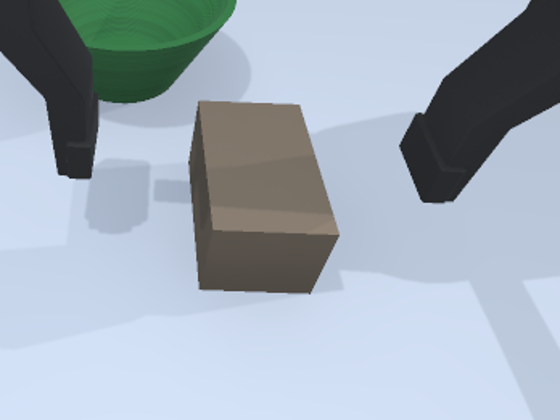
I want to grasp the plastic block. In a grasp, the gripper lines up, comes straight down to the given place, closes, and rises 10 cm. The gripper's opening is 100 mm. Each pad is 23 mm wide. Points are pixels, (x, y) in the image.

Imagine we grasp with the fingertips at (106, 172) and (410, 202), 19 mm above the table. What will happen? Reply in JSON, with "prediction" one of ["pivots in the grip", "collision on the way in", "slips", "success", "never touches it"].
{"prediction": "success"}
